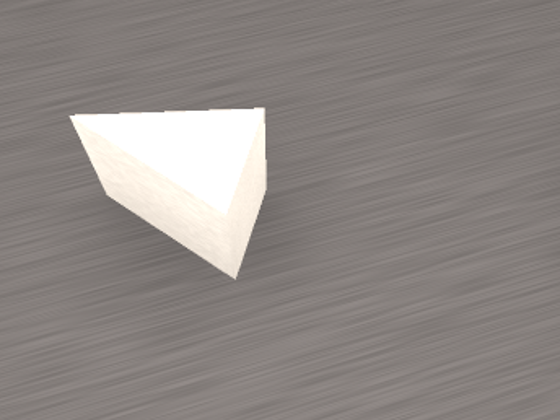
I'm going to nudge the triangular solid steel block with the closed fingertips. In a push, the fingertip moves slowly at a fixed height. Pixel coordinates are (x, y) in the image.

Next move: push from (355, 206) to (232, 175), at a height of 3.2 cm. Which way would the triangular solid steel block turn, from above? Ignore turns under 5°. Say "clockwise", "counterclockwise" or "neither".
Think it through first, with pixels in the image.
In the image, it goes mostly left.
The center of mass is at (195, 186). Projected to the push's height, it's at (190, 165).
The push's line passes through the center of mass.
Pushing left, through the center of mass, slides it with almost no turn.
Answer: neither
